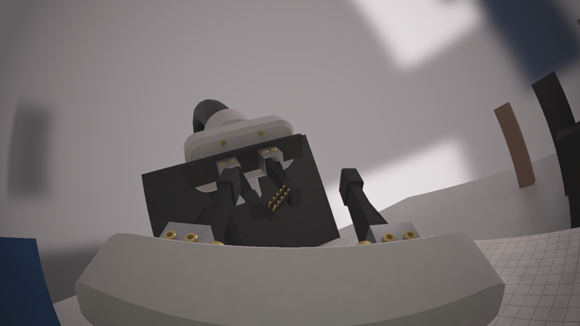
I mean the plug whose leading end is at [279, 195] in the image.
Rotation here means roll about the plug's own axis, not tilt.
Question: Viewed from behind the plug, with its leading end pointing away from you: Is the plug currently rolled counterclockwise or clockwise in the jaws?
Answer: clockwise
